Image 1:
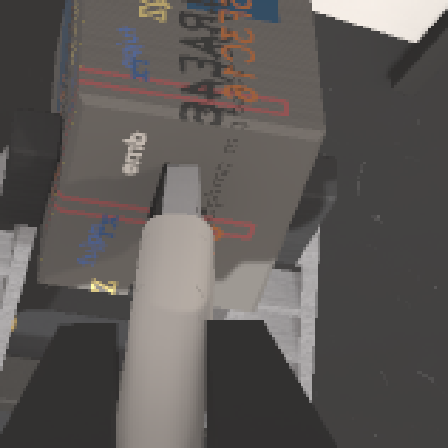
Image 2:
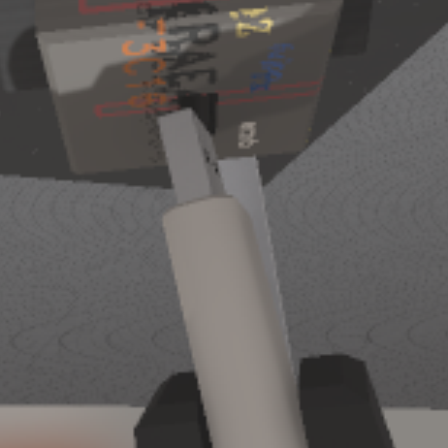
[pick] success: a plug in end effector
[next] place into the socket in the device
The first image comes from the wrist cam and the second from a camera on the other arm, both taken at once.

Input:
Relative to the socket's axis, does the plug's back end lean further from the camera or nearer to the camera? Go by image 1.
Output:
nearer
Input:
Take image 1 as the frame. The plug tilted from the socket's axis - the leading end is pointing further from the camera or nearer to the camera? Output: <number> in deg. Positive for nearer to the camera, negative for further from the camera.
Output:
-5
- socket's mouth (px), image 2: [198, 116]
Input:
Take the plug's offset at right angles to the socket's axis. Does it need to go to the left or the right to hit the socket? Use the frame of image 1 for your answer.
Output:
left
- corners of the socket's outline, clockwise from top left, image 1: [163, 162], [198, 168], [179, 229], [146, 224]
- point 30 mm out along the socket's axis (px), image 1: [172, 363]
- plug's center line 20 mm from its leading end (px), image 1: [174, 296]
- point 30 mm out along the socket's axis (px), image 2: [234, 352]
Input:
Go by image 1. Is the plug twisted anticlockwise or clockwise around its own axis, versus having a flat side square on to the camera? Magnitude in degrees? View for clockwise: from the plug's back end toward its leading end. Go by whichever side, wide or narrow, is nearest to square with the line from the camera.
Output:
7° anticlockwise
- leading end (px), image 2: [184, 126]
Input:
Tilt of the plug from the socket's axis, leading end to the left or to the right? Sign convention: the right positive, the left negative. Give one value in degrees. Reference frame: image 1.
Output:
5
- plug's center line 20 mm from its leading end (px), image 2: [222, 277]
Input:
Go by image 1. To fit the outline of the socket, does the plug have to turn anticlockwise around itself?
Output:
no
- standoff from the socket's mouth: 0.8 mm
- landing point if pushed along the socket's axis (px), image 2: [184, 121]
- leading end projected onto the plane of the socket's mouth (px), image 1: [185, 194]
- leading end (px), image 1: [185, 198]
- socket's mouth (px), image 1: [171, 196]
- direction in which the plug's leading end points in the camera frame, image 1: [0.07, -0.66, 0.75]
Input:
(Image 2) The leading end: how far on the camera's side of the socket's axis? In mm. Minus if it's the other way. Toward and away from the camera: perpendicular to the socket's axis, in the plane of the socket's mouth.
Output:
-0.7
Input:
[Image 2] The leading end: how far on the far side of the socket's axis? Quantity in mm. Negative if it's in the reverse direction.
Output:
0.7
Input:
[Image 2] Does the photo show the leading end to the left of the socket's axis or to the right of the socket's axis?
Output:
left
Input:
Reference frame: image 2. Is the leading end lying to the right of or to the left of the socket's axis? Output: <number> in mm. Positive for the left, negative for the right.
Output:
1.9
